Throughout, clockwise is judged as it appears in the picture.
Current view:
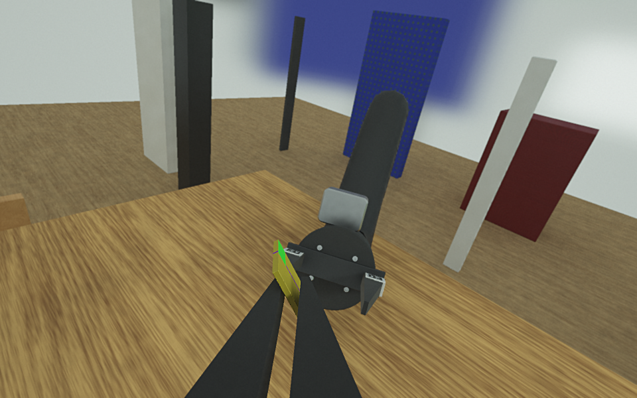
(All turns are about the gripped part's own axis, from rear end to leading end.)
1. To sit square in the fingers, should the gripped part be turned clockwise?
yes
